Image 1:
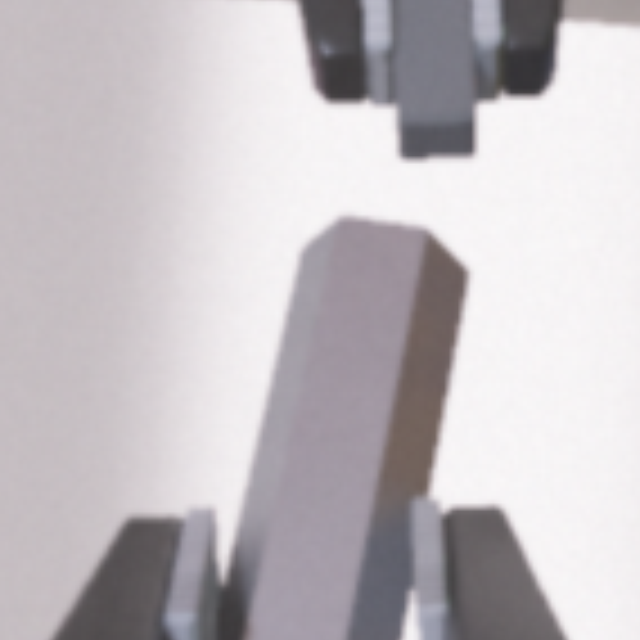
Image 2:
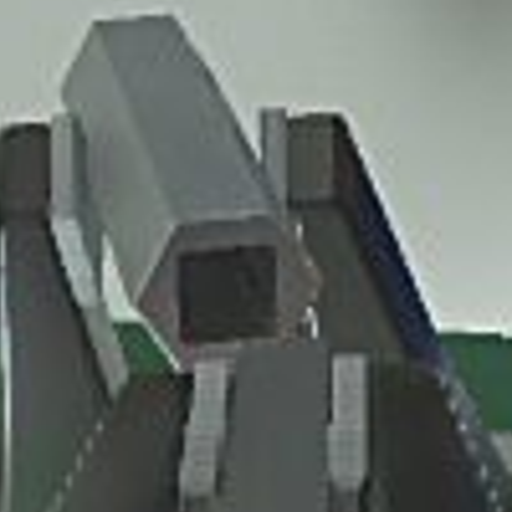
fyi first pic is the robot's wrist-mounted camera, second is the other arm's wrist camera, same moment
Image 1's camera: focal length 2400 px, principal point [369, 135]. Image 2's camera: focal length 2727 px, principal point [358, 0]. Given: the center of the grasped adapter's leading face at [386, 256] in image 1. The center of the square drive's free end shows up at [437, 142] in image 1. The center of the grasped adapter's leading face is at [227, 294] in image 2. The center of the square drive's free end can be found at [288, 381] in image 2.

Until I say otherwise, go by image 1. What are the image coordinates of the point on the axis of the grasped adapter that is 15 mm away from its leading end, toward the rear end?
[349, 433]
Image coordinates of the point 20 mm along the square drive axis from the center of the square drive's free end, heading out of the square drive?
[447, 374]
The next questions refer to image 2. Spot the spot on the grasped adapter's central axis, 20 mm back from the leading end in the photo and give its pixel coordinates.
[185, 197]
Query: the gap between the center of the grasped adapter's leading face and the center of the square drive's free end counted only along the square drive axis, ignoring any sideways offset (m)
0.0083 m
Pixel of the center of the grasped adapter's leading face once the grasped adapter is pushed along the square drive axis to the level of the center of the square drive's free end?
[221, 341]
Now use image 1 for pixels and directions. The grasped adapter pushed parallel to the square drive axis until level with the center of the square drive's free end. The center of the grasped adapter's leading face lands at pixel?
[383, 164]
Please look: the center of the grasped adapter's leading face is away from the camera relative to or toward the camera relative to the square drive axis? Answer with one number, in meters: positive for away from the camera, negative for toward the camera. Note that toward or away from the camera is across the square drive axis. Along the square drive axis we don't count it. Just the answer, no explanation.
0.0029
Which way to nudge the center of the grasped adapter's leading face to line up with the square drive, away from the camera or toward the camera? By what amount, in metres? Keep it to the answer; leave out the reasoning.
Toward, 0.0029 m
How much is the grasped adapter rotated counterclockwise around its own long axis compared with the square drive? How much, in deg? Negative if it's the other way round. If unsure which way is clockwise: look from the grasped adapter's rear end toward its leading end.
0
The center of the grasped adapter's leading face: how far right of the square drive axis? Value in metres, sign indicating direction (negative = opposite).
-0.0042
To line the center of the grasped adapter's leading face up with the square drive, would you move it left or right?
Right
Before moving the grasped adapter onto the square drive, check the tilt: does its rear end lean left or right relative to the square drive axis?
Left
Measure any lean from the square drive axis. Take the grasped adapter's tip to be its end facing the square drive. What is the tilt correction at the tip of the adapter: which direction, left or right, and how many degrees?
Left, 12°
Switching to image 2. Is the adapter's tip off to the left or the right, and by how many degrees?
The right, 12°
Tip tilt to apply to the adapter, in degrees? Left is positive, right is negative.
+12°
